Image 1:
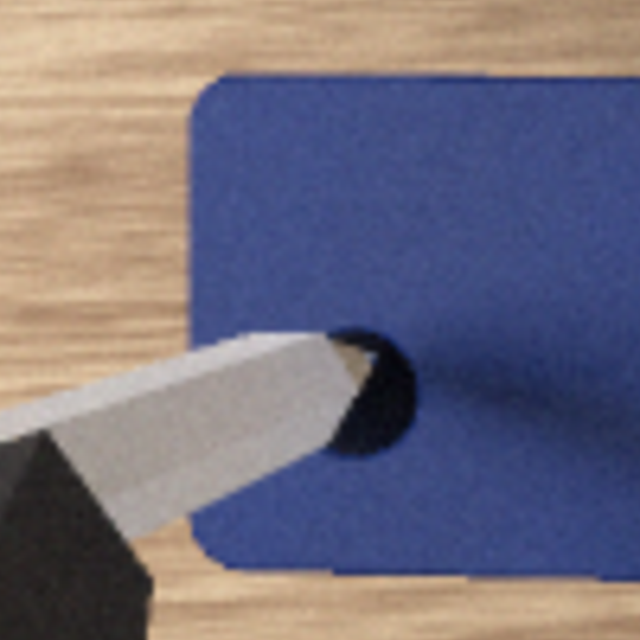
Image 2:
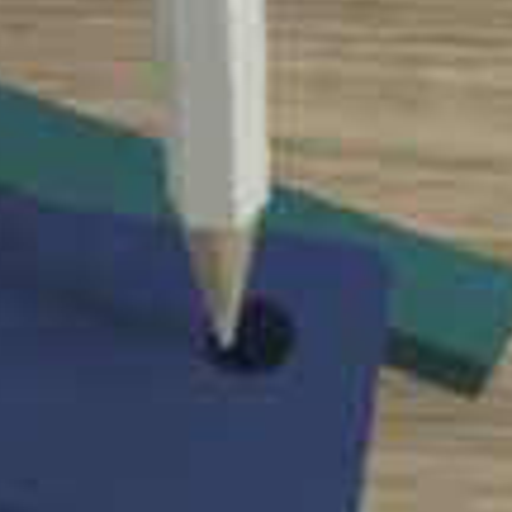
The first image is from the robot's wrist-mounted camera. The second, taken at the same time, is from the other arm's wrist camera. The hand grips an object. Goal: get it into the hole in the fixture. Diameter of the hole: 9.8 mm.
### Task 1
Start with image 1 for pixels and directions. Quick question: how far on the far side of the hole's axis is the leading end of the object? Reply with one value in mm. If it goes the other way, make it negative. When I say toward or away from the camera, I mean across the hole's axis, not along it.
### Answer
-2.3
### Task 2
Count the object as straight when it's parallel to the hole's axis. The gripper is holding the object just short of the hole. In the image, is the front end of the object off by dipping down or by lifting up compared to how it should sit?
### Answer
up
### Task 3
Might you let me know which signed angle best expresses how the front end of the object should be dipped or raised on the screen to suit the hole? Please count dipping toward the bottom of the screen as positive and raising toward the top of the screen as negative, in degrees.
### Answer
+3.9°
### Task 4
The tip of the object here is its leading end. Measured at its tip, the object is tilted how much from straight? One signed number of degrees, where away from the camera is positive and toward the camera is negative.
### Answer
+3.5°
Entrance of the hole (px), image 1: (355, 393)
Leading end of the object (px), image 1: (369, 357)
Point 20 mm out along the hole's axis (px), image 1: (250, 414)
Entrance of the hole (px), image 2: (246, 333)
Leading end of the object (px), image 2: (224, 342)
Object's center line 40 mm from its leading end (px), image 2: (209, 5)
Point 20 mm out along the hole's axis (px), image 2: (255, 190)
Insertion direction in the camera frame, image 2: [0.01, 0.52, 0.86]
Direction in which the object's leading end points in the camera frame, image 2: [0.07, 0.57, 0.82]
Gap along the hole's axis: 1.8 mm
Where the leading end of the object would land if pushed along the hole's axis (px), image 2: (224, 353)
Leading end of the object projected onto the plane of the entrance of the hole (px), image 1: (378, 356)
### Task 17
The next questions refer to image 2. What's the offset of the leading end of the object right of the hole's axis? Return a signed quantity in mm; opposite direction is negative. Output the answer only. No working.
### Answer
-2.1
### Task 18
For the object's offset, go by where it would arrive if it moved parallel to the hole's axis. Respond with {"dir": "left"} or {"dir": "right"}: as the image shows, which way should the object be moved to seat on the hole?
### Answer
{"dir": "right"}
